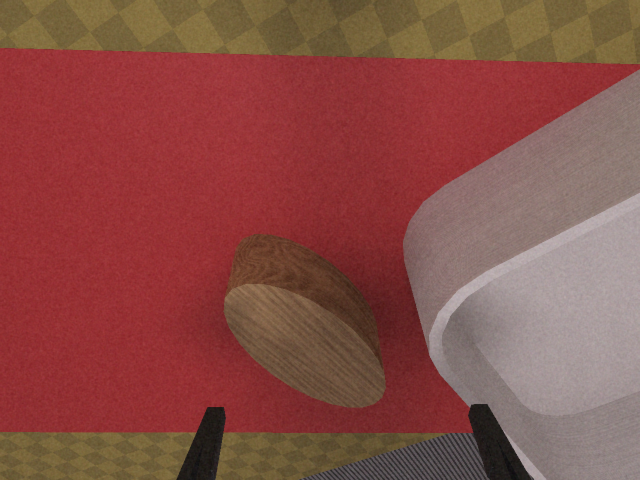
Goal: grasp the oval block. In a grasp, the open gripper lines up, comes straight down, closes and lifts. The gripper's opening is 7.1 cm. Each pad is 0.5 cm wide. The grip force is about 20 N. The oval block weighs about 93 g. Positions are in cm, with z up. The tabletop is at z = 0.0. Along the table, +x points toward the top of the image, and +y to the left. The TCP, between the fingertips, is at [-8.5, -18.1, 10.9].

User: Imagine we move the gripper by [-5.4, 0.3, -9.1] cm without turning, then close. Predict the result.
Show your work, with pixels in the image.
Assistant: Open fingertips: [258, 321] and [396, 320]
Their height above the table: 1.8 cm
Way in: a finger hits the oval block at [254, 347].
Answer: A finger hits the oval block on the way in.

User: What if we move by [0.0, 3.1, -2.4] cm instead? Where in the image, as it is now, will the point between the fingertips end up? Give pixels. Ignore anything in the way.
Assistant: [249, 350]

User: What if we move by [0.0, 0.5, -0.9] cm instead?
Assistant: [328, 386]

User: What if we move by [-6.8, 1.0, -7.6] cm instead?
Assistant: [313, 362]

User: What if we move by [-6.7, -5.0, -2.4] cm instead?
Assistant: [457, 457]
